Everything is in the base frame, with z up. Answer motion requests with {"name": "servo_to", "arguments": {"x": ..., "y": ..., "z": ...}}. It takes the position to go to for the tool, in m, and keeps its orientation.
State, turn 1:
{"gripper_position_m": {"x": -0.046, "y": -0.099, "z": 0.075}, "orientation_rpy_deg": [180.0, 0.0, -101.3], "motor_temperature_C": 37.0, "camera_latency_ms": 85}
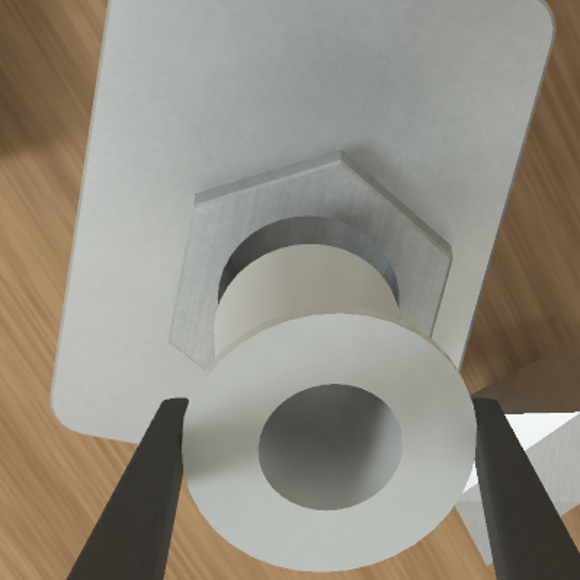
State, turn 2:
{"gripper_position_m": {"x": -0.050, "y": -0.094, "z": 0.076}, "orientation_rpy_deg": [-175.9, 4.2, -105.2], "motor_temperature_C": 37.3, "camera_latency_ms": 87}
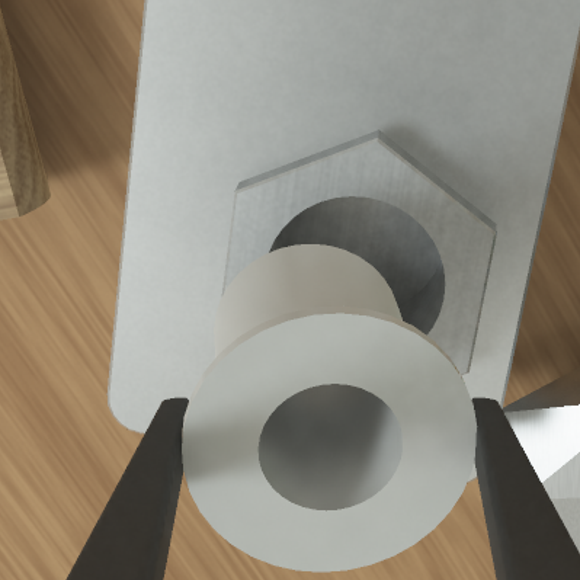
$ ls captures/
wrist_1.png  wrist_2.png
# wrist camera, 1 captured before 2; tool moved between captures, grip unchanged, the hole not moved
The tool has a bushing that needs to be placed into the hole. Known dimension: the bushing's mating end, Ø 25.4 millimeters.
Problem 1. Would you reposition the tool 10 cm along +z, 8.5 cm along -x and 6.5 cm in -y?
{"name": "servo_to", "arguments": {"x": -0.135, "y": -0.159, "z": 0.176}}
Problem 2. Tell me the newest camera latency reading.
87 ms
